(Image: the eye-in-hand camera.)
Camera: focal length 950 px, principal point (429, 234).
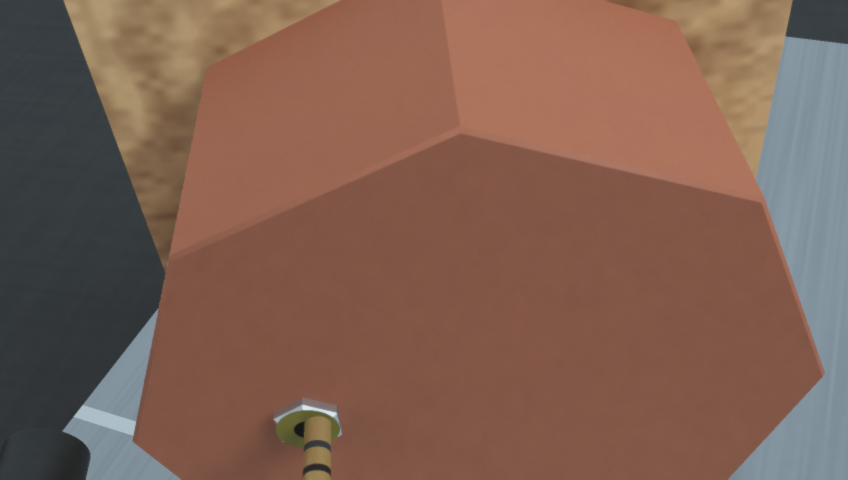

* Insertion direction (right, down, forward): [-0.06, -0.68, 0.73]
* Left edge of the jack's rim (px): (293, 429)
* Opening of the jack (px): (308, 429)
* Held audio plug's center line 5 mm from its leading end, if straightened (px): (317, 453)
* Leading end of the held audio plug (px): (317, 421)
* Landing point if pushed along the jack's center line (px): (318, 420)
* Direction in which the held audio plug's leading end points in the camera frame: [-0.07, -0.68, 0.73]
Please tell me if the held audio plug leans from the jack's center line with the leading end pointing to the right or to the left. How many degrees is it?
0 deg
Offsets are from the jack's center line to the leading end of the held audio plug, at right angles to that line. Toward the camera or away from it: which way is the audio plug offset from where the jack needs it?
Toward
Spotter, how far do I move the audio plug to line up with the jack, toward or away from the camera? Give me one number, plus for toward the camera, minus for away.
-2.1 mm
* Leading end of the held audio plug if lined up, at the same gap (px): (308, 430)
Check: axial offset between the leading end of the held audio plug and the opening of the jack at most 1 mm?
Yes
